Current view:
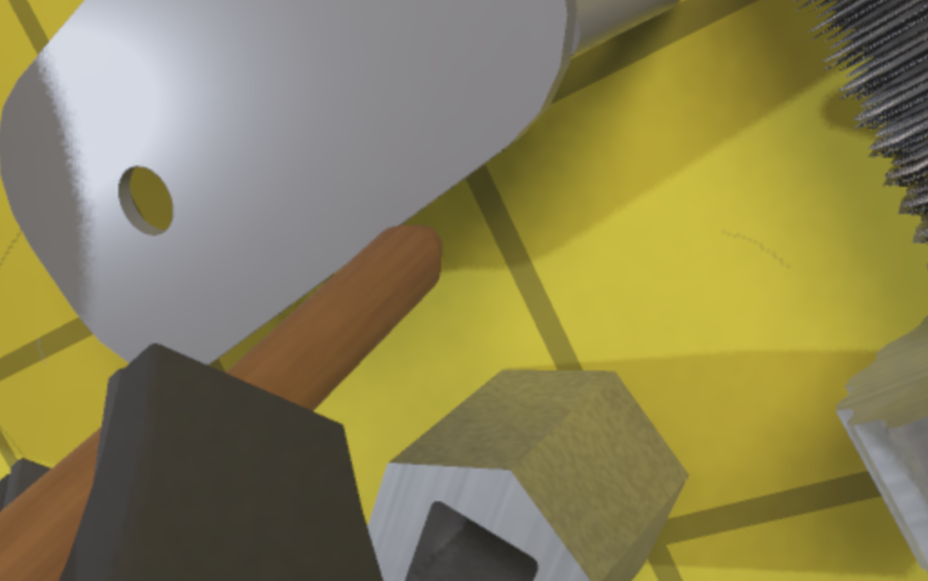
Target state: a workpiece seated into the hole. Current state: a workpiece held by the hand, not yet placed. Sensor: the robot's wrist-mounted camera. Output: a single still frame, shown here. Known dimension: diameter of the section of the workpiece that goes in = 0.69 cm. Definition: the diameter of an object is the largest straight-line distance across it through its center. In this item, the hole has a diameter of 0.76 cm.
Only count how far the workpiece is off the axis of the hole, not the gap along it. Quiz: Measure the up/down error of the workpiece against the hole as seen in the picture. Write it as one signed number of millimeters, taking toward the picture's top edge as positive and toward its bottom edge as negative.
-15.8 mm
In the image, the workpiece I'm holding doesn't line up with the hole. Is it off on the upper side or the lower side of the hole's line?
lower
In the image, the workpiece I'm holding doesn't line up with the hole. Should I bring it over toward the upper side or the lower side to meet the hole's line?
upper
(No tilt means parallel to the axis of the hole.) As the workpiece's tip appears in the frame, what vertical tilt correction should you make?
Tip tilted down
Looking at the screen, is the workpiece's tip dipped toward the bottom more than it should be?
No
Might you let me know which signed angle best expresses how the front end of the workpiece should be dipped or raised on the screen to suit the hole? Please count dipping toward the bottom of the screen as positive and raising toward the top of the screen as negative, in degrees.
+7°
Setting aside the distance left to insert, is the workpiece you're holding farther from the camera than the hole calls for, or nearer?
Nearer
